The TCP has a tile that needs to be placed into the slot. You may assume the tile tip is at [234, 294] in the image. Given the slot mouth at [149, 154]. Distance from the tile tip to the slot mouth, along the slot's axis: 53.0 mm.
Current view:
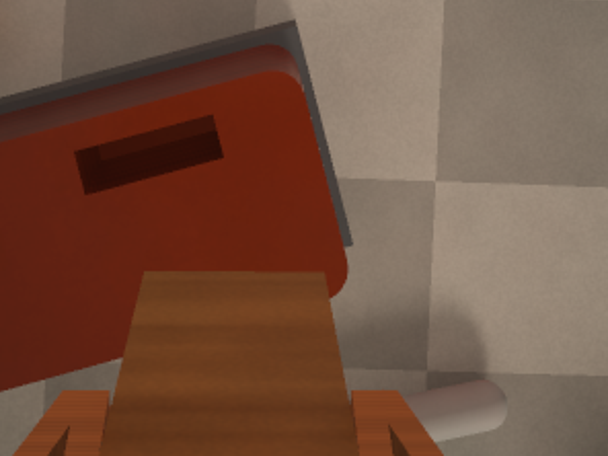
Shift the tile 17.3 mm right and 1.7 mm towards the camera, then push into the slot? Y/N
No. That move goes the wrong way. Turn the tile 16° counterclockwise, as seen from its back end. Shift the tile 17.3 mm left and 1.7 mm towards the camera. Then push it straight in.
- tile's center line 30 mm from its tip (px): [231, 408]
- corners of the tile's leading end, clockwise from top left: [144, 270], [324, 271], [323, 319], [143, 318]
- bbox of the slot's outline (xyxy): [73, 114, 224, 195]
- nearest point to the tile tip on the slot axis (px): [113, 263]
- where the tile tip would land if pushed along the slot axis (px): [237, 177]
